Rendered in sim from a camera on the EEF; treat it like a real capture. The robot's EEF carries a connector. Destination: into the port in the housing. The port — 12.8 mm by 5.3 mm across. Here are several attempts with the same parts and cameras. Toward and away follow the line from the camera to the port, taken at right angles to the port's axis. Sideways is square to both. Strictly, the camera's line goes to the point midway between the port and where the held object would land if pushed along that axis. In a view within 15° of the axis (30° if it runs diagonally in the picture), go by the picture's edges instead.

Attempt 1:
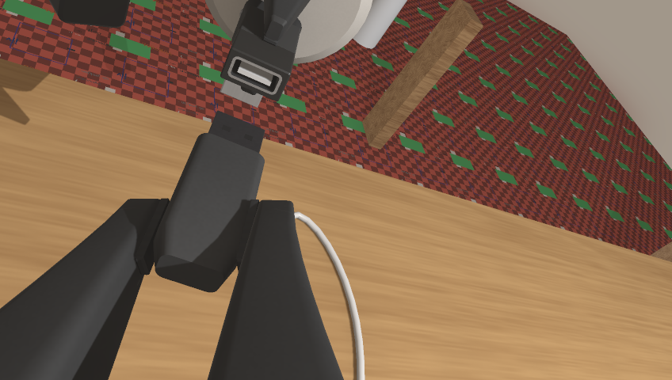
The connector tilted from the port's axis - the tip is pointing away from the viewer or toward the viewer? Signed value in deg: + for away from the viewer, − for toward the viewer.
0

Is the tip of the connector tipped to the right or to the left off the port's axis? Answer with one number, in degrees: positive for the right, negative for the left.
0

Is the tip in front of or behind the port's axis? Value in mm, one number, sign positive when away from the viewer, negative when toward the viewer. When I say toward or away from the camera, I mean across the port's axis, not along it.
-0.1
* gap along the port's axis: 26.0 mm

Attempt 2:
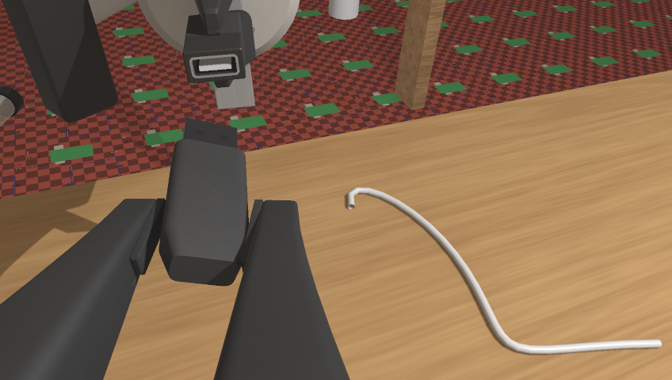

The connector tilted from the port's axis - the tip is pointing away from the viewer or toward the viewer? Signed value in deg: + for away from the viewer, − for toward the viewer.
0

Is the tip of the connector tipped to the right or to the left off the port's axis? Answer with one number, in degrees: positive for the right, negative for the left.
0

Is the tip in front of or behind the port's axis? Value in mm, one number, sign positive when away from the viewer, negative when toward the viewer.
-2.4
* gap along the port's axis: 41.3 mm

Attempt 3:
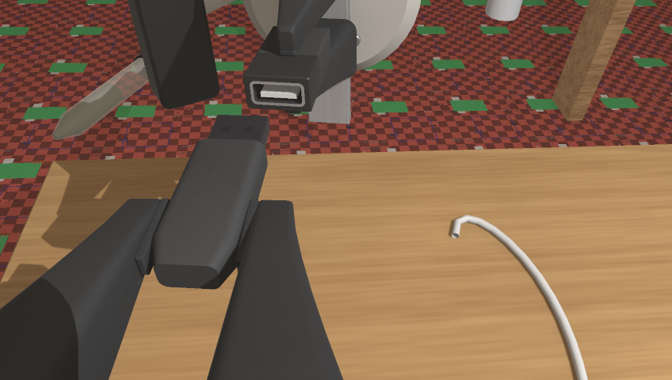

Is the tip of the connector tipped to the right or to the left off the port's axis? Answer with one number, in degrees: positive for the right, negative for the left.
-5
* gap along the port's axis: 15.8 mm

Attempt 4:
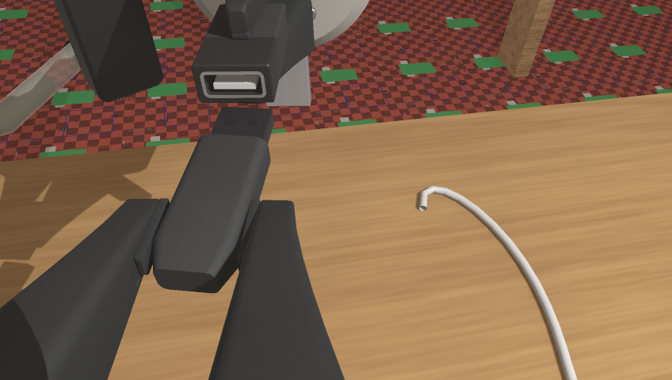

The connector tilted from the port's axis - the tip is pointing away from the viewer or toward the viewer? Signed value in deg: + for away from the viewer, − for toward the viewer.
-5

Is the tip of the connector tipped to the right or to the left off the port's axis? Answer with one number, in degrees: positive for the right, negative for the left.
3

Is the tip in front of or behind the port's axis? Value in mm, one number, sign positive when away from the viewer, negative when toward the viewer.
6.1
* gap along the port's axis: 0.7 mm

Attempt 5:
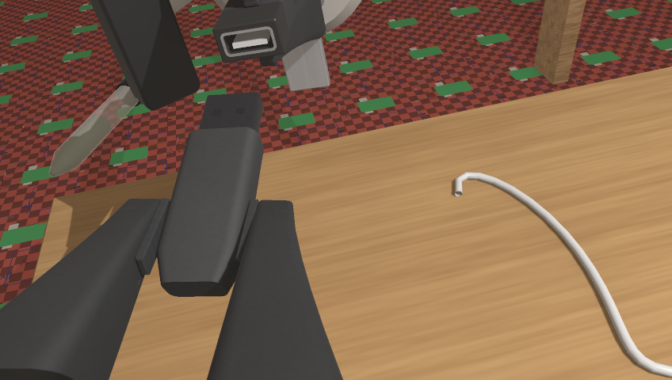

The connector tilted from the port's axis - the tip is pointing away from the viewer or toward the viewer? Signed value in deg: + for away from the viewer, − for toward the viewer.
-15

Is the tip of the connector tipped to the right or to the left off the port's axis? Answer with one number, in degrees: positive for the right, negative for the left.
-6

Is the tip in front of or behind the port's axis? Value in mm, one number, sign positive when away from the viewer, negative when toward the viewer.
0.7
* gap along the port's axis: 28.0 mm

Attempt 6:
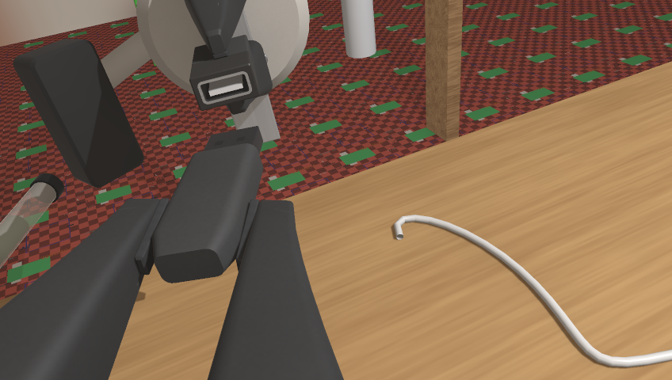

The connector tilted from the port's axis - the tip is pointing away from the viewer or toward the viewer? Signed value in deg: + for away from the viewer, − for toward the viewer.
-3

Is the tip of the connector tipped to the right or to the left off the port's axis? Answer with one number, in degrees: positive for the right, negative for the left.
11

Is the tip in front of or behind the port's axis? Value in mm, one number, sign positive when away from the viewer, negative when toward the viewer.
2.9
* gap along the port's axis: 27.3 mm

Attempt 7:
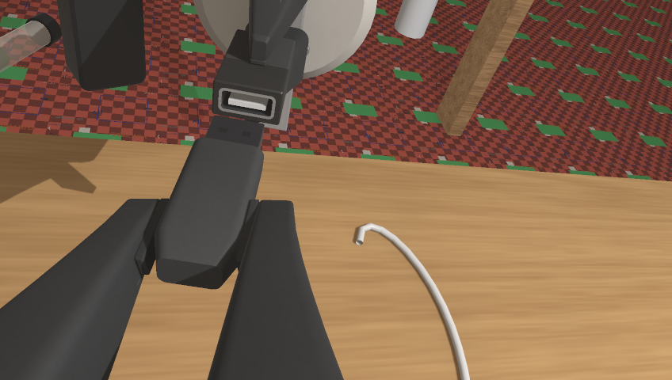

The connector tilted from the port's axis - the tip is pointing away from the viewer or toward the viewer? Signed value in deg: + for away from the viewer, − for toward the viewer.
0

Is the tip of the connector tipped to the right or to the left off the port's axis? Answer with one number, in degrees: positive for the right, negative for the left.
0

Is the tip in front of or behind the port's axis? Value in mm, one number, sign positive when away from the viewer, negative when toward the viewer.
0.1
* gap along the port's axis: 10.8 mm
